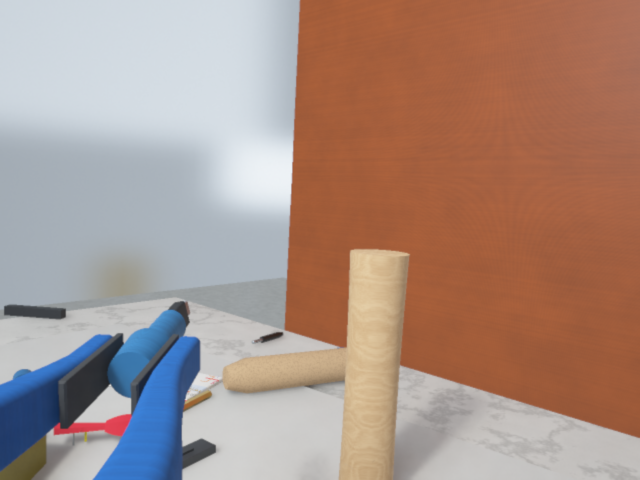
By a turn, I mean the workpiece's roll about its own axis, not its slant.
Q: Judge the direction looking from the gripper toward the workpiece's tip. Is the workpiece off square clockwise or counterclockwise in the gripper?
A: Counterclockwise

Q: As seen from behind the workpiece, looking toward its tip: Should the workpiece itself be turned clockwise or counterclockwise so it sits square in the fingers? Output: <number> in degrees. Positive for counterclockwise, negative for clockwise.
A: -13
